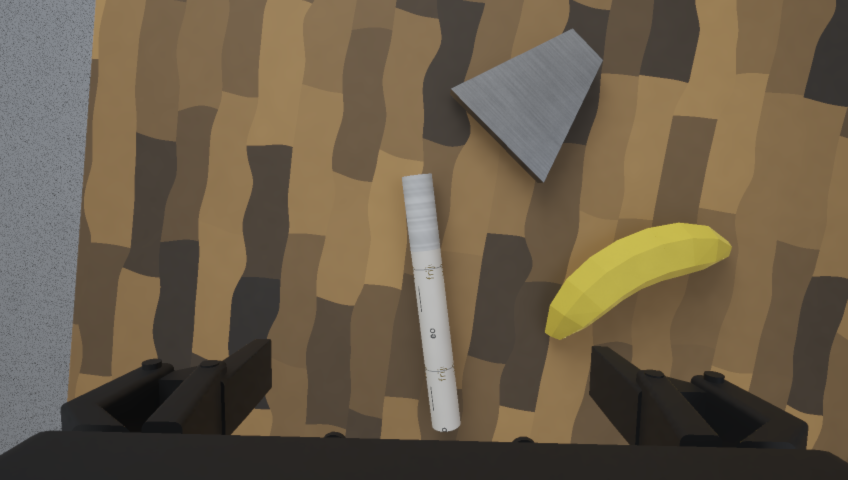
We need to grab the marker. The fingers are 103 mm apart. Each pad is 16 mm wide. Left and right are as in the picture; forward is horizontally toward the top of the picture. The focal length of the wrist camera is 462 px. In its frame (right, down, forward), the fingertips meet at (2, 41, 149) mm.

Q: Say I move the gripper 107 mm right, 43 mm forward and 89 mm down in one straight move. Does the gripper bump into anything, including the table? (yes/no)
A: no

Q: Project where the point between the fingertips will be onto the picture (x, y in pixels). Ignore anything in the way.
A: (644, 220)

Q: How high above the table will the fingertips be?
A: 24 mm

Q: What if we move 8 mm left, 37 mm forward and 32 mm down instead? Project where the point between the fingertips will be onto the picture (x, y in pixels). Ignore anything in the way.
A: (410, 243)

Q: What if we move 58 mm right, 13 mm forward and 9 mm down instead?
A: (603, 321)
